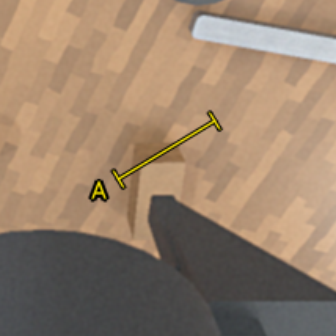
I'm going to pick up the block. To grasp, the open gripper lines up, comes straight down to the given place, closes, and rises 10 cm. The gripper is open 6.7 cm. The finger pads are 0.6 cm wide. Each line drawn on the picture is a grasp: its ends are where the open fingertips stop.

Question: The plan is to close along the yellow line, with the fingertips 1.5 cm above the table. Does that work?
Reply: No.
